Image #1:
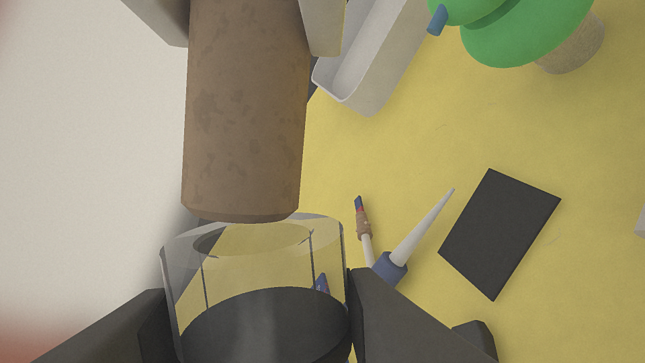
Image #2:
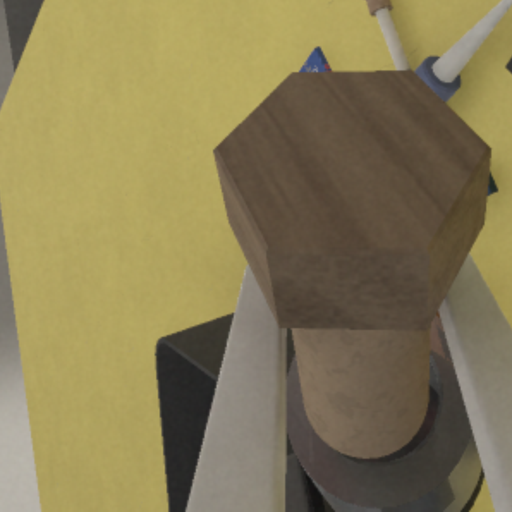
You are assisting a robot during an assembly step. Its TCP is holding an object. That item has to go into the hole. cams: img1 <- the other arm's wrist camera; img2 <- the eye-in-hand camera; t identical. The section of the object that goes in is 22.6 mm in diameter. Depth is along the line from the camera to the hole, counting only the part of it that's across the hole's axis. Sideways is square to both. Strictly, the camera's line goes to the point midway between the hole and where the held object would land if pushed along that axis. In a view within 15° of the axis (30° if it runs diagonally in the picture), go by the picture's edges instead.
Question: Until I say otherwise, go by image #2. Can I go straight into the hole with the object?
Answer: No. Swing the object's tail end 10 degrees to the left, pivoting on its leading end. Move the object 2.2 mm to the right and 1.7 mm away from the viewer. Then slide it straight in.
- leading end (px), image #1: (240, 213)
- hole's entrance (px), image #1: (255, 234)
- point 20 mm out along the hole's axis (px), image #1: (243, 137)
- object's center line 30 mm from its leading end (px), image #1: (251, 58)
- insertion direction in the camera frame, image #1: [0.08, 0.98, 0.16]
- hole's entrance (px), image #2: (377, 391)
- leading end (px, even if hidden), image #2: (365, 394)
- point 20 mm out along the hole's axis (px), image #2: (356, 343)
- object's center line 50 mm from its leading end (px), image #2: (353, 212)
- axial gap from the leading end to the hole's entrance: 5.2 mm
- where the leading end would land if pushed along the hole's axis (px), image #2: (370, 405)
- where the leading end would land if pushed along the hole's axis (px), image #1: (244, 238)
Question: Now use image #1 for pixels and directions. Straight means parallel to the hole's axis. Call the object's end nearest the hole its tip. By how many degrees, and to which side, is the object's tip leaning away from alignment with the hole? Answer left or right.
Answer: 10 degrees, left
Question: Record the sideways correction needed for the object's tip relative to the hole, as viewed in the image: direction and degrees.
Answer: Right, 10°
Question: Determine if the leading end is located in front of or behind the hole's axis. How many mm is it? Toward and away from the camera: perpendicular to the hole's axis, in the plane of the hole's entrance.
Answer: in front, 1.6 mm
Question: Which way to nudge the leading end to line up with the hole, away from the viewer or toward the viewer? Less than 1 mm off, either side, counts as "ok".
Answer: away
